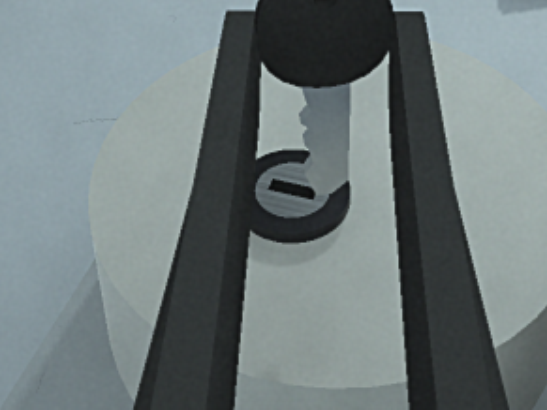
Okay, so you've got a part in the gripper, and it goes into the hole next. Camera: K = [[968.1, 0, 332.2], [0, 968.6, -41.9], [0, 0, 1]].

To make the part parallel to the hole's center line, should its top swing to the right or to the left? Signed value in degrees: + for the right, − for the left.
0
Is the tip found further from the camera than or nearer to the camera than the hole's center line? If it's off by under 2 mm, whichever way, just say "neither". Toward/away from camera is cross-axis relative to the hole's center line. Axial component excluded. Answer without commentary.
nearer
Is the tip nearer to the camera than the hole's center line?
yes
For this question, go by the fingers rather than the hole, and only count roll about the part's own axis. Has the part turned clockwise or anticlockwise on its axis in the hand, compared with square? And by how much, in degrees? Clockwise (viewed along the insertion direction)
anticlockwise, 8 degrees
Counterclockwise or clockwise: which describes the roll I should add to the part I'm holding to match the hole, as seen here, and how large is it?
Clockwise, 25°.
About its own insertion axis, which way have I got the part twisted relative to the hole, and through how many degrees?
Counterclockwise, through 25 degrees.
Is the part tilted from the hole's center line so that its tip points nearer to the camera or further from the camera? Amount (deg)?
0 degrees
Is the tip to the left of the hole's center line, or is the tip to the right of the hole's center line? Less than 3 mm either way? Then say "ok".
right
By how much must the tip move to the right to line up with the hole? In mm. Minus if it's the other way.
-5.8
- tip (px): (323, 189)
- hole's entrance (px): (292, 189)
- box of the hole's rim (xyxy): [267, 178, 317, 200]
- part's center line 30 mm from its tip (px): (324, 58)
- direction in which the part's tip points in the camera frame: [-0.01, 0.85, 0.53]
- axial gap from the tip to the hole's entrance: 10.9 mm
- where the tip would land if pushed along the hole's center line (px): (322, 231)
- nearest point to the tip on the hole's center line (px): (292, 148)
